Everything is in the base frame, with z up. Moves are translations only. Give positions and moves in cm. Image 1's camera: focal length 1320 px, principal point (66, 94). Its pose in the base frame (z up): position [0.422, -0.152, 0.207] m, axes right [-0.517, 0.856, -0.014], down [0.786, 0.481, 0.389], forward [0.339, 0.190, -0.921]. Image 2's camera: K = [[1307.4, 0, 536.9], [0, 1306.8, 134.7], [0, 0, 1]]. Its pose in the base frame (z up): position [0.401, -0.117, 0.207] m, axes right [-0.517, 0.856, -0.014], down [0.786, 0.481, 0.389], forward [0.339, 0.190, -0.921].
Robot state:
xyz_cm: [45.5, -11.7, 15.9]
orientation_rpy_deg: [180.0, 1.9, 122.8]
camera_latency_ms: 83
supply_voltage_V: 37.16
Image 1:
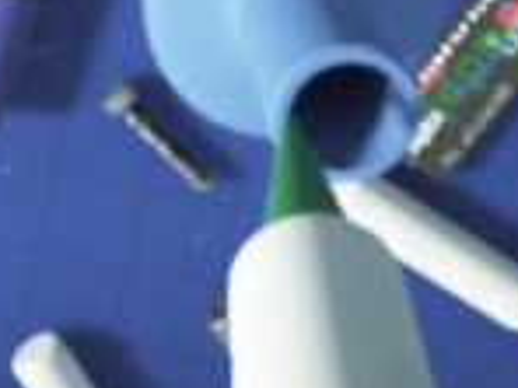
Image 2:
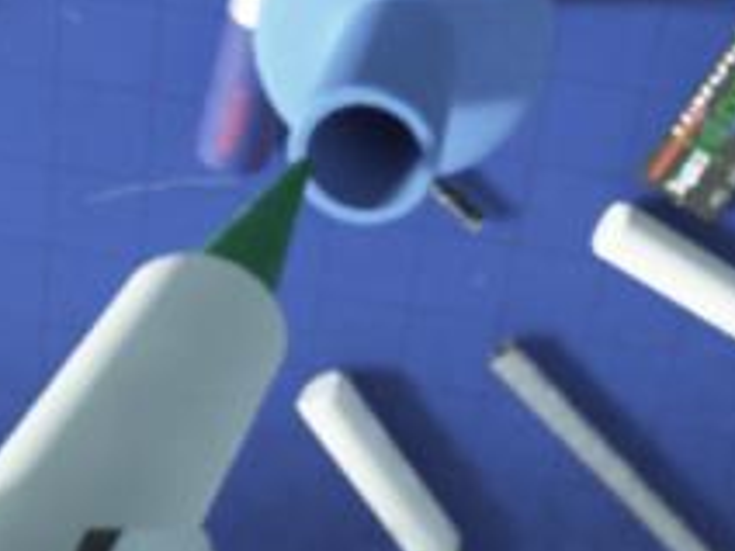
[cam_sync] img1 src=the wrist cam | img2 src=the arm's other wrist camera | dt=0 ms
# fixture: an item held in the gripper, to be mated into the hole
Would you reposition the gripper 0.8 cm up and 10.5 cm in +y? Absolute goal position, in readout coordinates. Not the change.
[45.5, -1.2, 16.7]
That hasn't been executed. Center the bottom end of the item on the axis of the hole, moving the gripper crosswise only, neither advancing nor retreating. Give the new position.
[45.2, -11.3, 15.9]
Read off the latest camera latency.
83 ms
